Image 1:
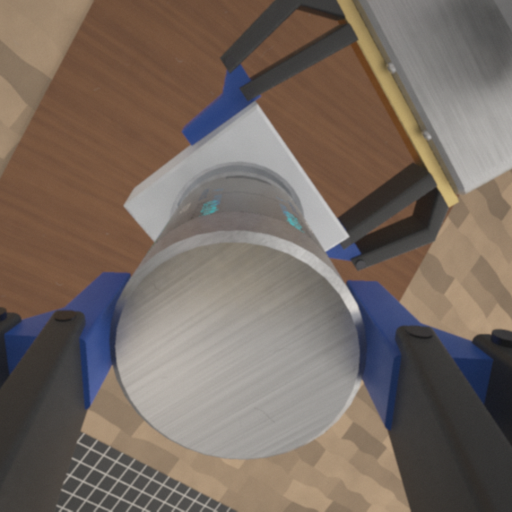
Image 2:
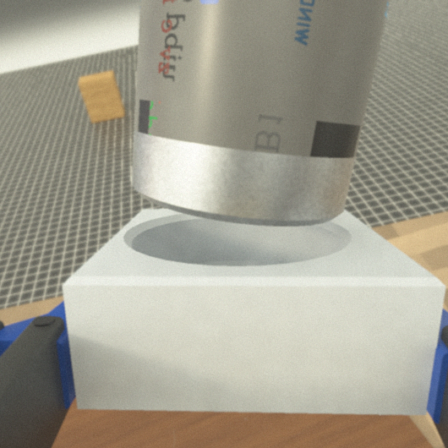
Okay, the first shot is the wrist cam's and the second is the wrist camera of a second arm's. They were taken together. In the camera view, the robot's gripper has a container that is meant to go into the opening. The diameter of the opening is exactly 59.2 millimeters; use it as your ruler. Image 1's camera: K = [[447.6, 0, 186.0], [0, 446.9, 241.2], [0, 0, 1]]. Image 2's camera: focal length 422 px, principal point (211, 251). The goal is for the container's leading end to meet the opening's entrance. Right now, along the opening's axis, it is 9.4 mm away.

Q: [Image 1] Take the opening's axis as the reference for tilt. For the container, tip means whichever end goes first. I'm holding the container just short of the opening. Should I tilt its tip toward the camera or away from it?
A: Toward the camera.
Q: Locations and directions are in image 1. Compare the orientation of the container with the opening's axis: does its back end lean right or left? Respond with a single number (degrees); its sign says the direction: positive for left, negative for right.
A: 2
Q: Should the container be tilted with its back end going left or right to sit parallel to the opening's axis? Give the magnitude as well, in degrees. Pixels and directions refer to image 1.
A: 2° right
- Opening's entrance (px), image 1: (236, 228)
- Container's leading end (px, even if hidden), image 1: (236, 235)
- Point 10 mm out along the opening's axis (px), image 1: (236, 236)
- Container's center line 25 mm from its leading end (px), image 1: (236, 252)
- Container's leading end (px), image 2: (236, 198)
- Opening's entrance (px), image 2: (235, 231)
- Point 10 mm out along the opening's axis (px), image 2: (235, 196)
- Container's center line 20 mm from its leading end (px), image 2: (246, 124)
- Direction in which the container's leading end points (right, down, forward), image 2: [-0.11, 0.94, 0.33]
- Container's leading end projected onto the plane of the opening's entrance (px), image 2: (236, 231)
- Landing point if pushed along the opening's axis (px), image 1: (236, 227)
